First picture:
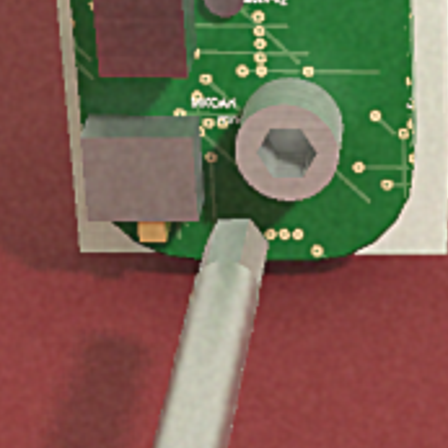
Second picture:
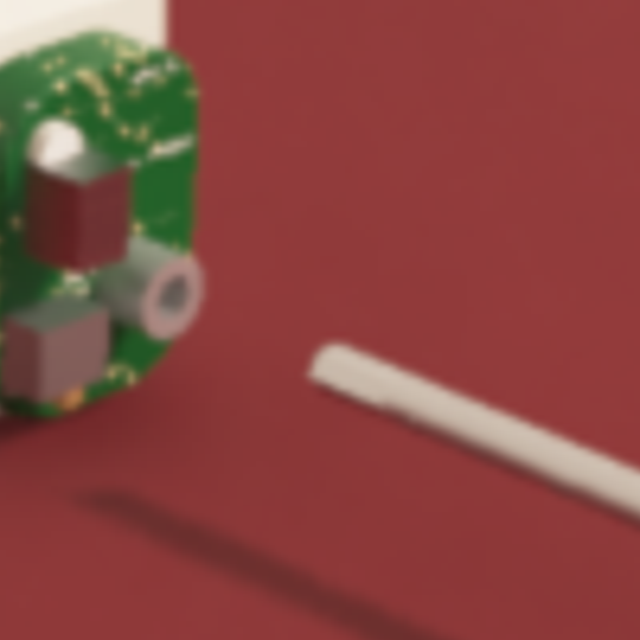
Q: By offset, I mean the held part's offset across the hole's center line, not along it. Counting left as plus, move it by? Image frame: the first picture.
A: -2.5 mm
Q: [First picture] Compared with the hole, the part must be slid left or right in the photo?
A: Right
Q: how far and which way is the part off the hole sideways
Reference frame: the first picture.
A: 2.5 mm left
